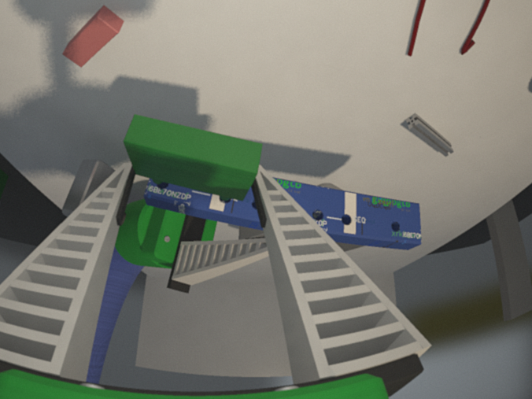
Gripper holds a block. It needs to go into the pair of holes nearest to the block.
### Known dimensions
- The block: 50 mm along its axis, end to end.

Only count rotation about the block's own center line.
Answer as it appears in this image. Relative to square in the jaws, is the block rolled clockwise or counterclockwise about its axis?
Clockwise
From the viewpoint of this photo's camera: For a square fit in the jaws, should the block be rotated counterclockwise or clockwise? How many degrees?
Counterclockwise, 14 degrees
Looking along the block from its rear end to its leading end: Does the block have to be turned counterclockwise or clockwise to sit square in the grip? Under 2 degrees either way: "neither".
Counterclockwise
